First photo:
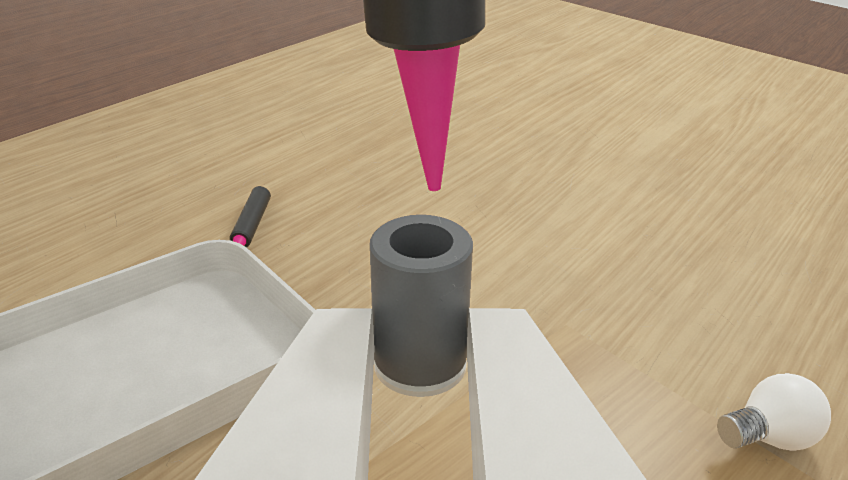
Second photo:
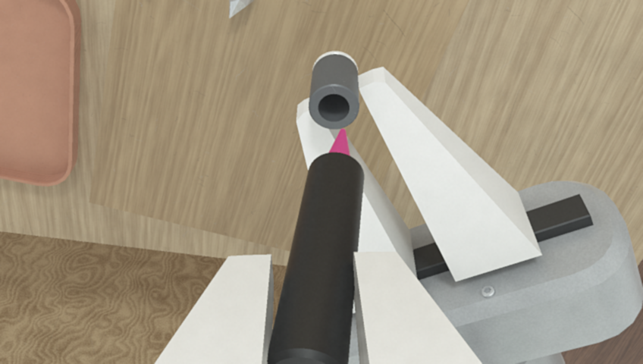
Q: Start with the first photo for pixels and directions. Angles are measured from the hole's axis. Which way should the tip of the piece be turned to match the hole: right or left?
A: Left
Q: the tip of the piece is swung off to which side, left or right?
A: right
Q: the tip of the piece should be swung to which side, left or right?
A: left
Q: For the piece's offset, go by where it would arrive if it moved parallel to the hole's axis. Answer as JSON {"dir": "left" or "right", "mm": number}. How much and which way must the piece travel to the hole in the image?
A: {"dir": "left", "mm": 1.7}
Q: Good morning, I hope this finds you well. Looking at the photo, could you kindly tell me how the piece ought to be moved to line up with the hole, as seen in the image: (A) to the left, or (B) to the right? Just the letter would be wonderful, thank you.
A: A
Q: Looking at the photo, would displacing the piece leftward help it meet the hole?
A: Yes
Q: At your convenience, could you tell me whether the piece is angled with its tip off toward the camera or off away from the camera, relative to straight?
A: Toward
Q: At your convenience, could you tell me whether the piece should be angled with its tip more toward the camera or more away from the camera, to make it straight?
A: Away
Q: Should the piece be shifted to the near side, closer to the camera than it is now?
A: No
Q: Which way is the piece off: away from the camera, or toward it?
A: toward
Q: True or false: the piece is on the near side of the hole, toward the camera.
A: True
